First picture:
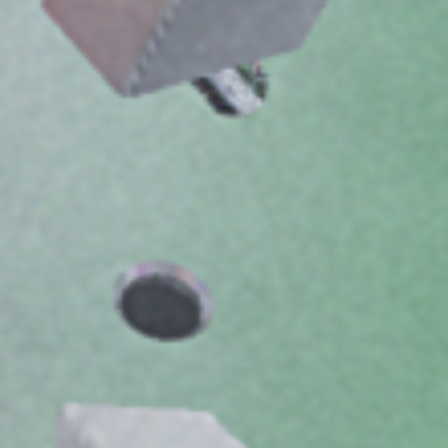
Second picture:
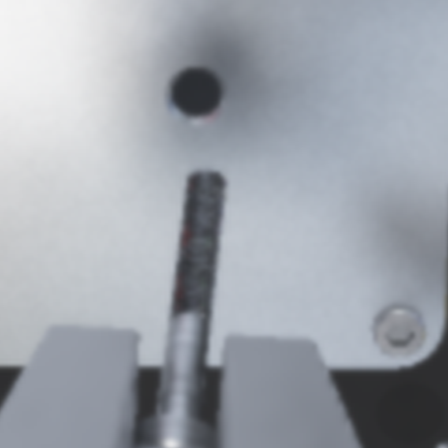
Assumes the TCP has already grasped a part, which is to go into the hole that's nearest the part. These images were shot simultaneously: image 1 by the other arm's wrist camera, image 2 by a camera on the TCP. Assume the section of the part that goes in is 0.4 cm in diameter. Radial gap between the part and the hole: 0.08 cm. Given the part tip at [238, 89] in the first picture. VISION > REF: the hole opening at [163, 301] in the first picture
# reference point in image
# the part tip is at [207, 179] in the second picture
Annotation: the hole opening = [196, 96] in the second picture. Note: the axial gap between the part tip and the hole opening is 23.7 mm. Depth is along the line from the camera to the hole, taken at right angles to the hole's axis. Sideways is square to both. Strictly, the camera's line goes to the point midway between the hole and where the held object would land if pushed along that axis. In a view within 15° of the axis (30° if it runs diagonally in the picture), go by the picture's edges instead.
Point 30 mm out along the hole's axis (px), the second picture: [190, 204]
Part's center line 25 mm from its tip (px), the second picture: [179, 411]
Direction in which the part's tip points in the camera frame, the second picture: [0.11, -0.79, 0.60]
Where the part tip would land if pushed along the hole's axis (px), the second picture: [209, 97]
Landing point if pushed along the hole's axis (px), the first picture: [175, 316]
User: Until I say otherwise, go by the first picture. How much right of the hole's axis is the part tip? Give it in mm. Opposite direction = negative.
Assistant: 1
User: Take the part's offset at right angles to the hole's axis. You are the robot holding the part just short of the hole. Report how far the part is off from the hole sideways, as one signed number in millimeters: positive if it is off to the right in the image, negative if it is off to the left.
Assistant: +1 mm
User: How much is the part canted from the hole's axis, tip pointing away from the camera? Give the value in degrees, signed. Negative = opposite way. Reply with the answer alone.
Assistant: 23.2
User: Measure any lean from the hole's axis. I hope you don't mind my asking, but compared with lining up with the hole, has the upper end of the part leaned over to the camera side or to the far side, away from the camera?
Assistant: Camera side
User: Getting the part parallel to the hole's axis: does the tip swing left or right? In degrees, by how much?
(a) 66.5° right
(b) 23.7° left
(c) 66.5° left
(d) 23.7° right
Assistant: b
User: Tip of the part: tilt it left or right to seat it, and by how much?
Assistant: Left by 23.7°
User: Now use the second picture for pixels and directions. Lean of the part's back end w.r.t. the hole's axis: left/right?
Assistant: Left
